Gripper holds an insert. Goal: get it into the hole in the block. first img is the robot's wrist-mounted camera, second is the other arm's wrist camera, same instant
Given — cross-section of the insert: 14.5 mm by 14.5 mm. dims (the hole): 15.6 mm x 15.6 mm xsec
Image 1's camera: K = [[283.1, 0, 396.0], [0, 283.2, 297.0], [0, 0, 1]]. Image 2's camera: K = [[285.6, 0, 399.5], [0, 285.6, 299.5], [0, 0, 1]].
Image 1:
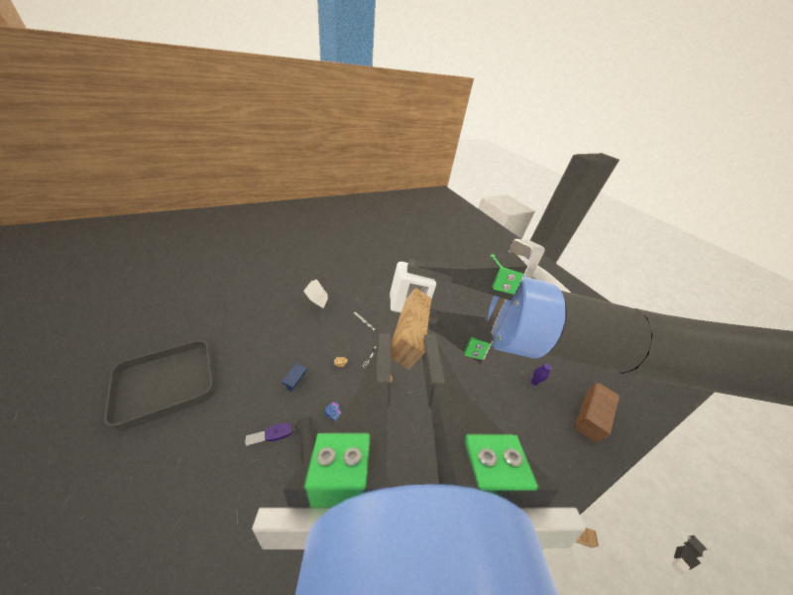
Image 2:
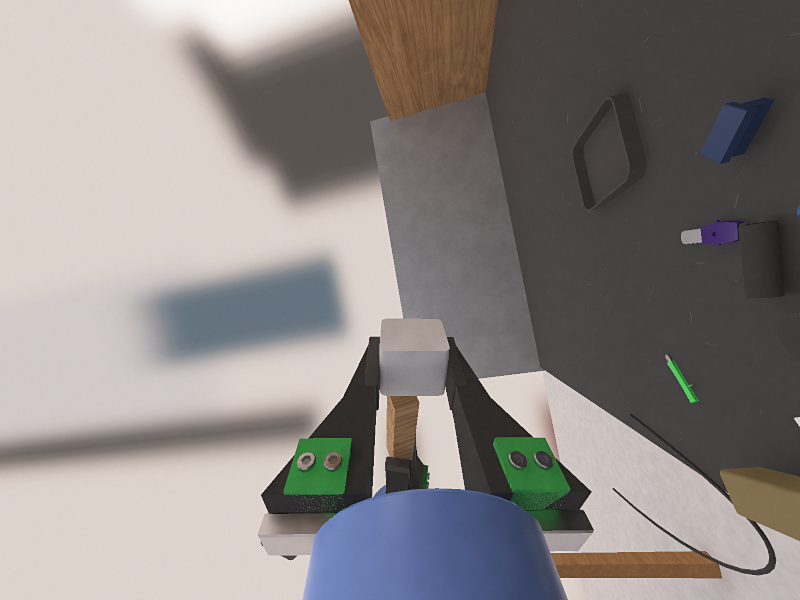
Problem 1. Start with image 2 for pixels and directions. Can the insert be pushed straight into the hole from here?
No. Swing the insert's back end 11° closer to the camera, pivoting on its leading end. Twist it 19° counterclockwise, as seen from its back end. Then guide it straight in.
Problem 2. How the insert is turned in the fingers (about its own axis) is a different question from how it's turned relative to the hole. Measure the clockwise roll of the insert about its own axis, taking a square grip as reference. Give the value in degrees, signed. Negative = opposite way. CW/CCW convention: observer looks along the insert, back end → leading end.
30
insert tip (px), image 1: (417, 299)
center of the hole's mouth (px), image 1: (416, 293)
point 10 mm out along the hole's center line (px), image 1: (418, 299)
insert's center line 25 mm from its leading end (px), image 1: (414, 315)
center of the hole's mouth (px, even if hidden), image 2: (403, 381)
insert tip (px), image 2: (402, 395)
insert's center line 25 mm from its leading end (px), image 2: (401, 419)
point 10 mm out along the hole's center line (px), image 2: (403, 395)
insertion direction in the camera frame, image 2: [0.02, -0.90, -0.43]
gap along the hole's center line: 10.1 mm
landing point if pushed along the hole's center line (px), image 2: (403, 381)
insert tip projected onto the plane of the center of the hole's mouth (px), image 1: (416, 293)
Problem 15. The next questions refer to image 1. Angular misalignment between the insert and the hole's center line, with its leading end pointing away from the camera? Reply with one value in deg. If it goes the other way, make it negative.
5
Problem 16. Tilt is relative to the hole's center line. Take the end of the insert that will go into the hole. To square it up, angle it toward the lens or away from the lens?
Toward the lens
